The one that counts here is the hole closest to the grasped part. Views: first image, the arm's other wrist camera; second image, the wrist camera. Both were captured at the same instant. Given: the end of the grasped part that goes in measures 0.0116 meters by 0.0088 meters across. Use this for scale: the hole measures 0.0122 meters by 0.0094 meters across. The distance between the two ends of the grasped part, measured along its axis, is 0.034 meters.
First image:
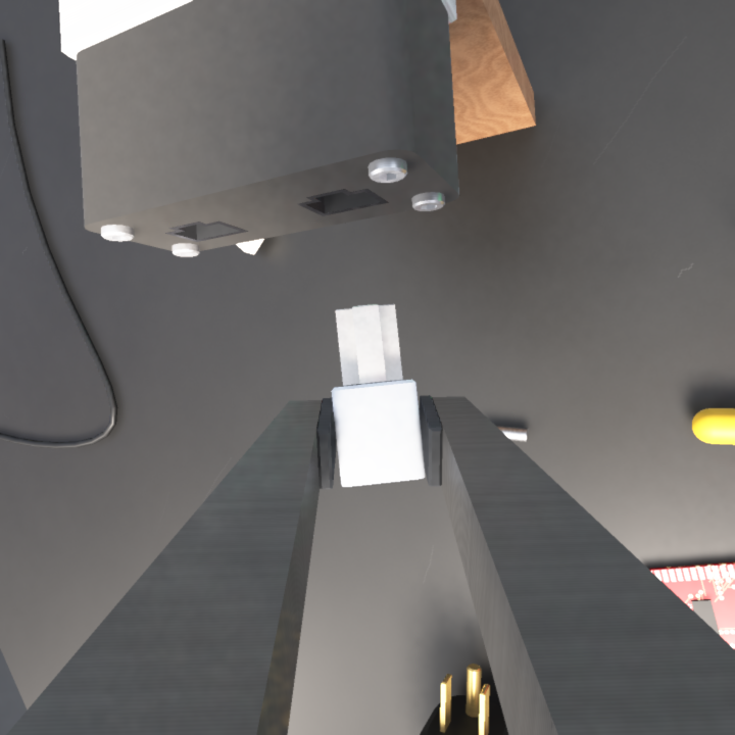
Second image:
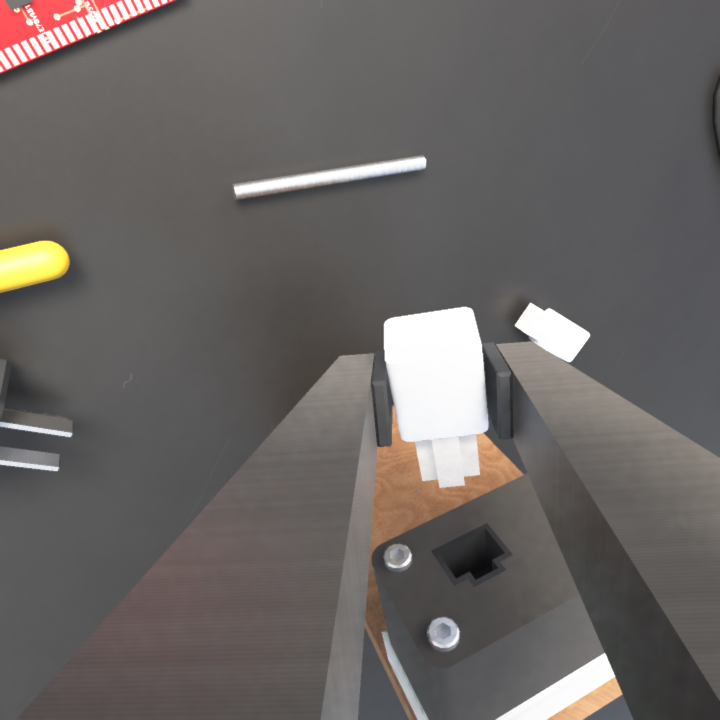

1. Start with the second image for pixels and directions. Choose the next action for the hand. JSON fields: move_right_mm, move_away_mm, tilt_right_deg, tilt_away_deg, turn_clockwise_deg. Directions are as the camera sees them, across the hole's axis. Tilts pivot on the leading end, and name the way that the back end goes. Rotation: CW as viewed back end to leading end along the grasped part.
{"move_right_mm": 3.4, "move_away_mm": -7.4, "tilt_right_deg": 3, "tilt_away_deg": 1, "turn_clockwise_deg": -26}
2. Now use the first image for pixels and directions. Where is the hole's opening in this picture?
[343, 203]
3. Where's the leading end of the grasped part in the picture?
[365, 309]
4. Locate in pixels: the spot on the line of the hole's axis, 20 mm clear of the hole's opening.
[349, 309]
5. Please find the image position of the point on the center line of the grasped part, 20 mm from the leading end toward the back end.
[375, 408]
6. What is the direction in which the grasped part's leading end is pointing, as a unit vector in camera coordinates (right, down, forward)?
[-0.10, -0.99, 0.03]
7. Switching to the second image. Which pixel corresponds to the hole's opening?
[471, 552]
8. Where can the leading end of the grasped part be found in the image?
[449, 466]
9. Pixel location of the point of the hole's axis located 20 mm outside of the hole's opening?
[468, 491]
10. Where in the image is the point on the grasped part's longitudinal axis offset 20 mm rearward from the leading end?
[438, 393]
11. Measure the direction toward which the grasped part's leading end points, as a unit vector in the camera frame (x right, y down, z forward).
[0.19, 0.79, 0.58]
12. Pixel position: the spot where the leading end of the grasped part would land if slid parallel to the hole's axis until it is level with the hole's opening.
[454, 524]
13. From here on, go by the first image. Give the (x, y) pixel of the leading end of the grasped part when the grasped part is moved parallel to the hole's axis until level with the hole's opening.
[359, 214]
